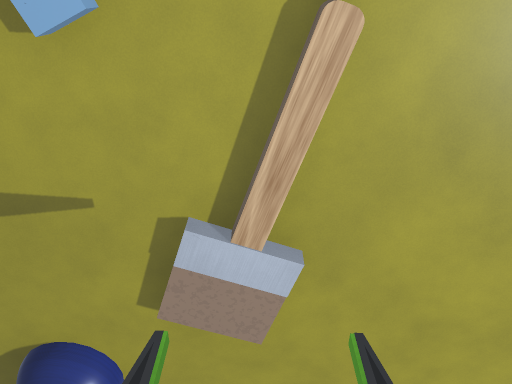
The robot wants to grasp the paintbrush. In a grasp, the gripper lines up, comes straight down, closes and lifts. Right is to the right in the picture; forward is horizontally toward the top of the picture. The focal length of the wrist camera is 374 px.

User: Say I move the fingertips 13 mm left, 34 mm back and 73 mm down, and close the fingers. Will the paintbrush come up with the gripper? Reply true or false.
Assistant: false

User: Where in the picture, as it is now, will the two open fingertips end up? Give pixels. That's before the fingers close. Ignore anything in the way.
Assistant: [181, 268] and [290, 269]

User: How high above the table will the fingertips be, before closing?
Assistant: 18 mm
